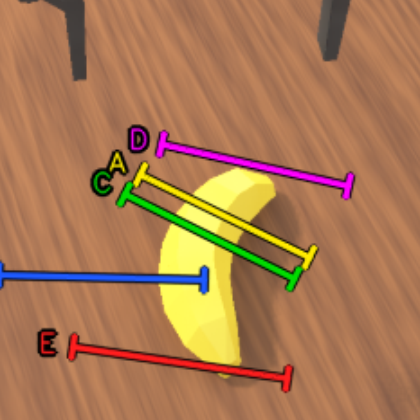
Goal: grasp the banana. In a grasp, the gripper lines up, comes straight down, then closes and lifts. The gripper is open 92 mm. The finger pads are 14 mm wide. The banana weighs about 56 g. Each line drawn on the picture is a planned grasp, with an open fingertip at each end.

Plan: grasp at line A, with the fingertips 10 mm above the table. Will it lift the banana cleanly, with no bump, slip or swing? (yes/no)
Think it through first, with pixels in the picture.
Open fingertips: (140, 174) and (309, 257)
Way in: clear.
The fingers overlap it by 17 mm from their tips.
Width at the pads: 30 mm
Once gripped, the pads press on it head-on.
Weight: about 56 g
Center of mass: (209, 254), 29 mm horizontally from the middle of where it's gripped
The pads can hold that.
Answer: yes
